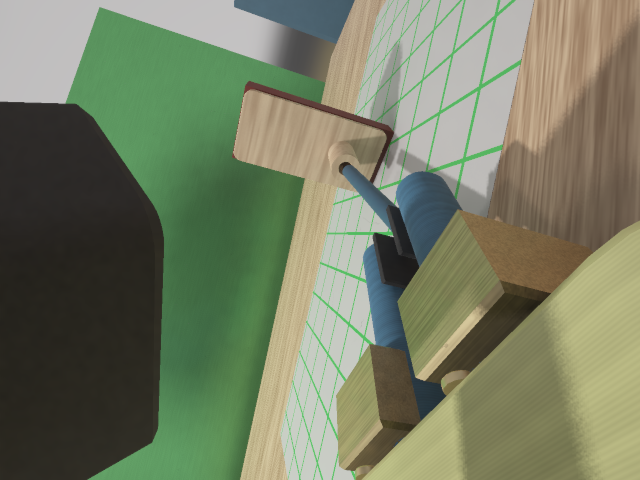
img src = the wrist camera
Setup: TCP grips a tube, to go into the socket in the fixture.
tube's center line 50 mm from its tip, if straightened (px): [363, 213]
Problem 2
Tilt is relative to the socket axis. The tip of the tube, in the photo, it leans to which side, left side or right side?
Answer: left
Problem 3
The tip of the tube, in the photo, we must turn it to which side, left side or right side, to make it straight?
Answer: right
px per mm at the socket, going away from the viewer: 1.6
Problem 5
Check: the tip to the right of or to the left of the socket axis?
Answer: right
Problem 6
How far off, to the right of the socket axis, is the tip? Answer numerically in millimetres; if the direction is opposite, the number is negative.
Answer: 1
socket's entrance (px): [345, 168]
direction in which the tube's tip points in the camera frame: [-0.14, -0.40, 0.90]
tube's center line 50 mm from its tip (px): [374, 197]
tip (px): [349, 171]
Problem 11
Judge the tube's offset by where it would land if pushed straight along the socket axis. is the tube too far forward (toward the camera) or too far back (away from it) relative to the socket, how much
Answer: too far forward, 2 mm
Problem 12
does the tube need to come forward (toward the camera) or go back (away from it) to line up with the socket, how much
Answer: back, 2 mm
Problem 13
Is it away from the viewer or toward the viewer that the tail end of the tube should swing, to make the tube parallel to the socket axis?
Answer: away
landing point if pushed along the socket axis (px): [347, 165]
